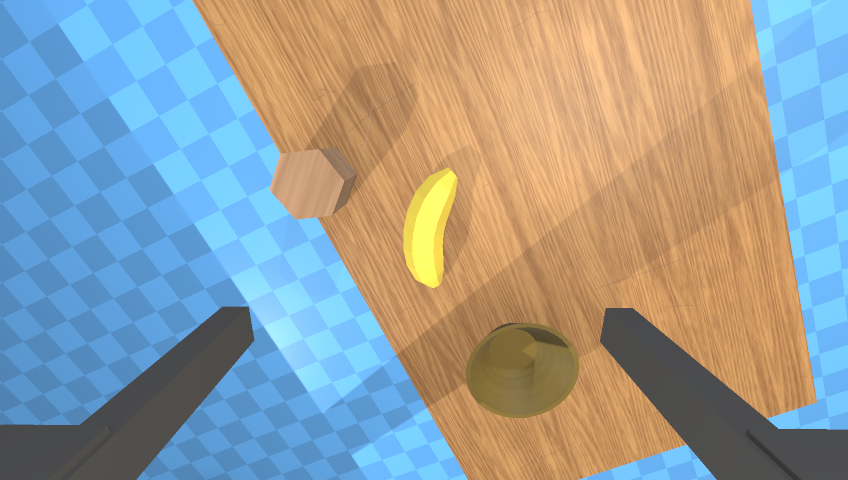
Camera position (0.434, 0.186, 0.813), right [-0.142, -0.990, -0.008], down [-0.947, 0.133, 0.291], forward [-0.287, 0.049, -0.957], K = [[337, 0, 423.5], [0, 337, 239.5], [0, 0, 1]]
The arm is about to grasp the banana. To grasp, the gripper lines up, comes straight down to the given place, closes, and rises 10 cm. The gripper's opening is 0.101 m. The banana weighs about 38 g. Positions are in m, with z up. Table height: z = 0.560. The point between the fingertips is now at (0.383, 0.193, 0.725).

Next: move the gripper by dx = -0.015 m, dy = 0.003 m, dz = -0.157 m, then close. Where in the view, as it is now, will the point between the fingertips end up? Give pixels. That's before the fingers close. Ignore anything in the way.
(425, 230)

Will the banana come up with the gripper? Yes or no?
Yes

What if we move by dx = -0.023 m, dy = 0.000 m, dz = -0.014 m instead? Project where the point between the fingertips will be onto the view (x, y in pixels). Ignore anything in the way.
(435, 357)

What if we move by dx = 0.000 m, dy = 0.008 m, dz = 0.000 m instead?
(399, 324)
